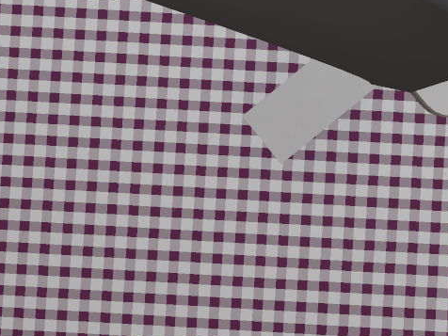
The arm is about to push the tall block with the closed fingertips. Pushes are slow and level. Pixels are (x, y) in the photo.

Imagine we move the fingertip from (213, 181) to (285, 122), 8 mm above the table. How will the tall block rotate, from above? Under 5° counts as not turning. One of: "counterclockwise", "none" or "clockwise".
none
